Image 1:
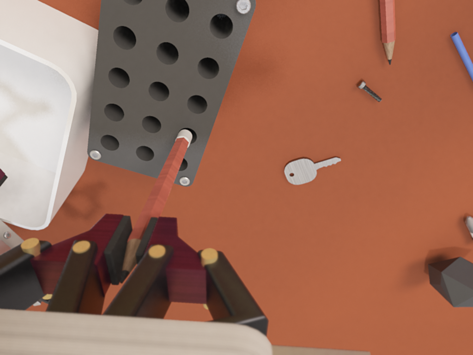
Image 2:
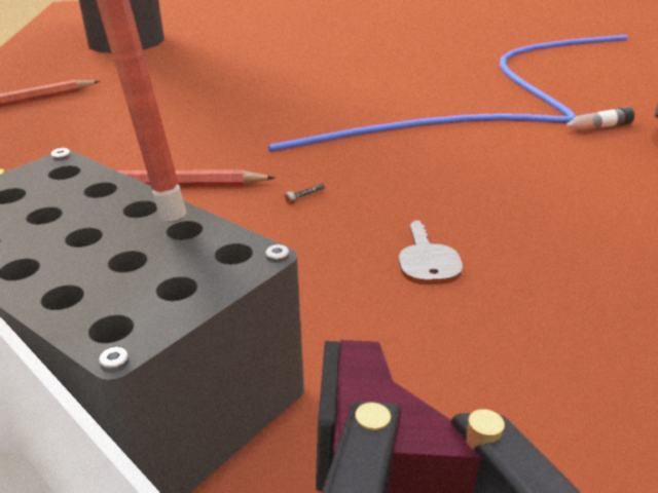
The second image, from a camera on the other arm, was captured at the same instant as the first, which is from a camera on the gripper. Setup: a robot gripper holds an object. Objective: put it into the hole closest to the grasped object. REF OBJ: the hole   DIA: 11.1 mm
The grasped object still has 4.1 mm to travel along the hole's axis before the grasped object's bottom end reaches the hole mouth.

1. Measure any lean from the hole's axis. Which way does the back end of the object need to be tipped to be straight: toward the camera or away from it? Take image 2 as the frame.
The back end needs to be tipped toward the camera.

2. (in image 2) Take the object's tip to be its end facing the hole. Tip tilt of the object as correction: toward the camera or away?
As correction, the tip should be tilted 3.1° away from the camera.

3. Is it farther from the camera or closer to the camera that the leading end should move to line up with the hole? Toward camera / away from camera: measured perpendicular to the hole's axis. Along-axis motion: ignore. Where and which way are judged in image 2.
Closer

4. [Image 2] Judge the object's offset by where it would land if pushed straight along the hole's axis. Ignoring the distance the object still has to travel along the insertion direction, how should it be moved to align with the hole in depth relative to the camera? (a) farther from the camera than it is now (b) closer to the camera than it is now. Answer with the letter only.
b

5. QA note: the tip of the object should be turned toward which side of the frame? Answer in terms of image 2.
Left
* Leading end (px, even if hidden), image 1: (185, 135)
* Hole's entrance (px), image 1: (187, 136)
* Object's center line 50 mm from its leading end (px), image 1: (165, 182)
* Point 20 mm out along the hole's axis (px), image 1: (181, 155)
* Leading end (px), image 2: (174, 217)
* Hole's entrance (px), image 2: (184, 230)
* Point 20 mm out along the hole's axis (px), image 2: (175, 171)
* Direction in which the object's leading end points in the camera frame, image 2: [0.13, 0.85, 0.52]
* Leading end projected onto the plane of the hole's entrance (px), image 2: (175, 229)
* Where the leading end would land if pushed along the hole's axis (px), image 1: (186, 131)

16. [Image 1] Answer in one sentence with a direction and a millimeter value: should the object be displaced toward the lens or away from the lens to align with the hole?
It should be displaced 3 mm away from the lens.

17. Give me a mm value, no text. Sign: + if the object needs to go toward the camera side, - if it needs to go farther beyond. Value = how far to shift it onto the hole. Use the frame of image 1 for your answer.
-3
